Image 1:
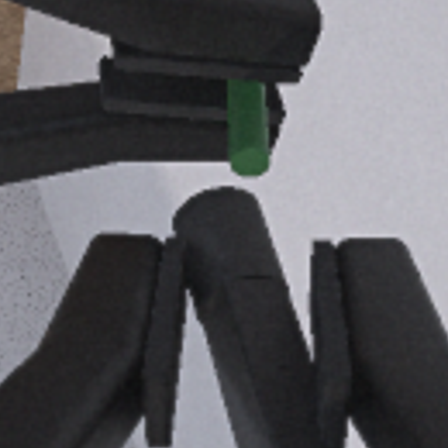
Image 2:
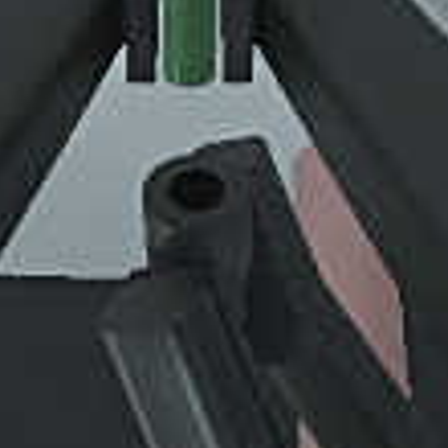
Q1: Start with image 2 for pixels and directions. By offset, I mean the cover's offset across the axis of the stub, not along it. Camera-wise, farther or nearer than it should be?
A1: Nearer

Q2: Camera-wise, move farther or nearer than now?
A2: Farther

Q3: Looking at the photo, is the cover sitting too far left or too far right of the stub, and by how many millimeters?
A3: Too far right, 0.7 mm

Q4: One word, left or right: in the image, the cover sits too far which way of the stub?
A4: right

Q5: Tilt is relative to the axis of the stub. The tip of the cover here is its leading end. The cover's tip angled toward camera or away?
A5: toward

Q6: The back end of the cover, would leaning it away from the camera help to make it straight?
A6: No
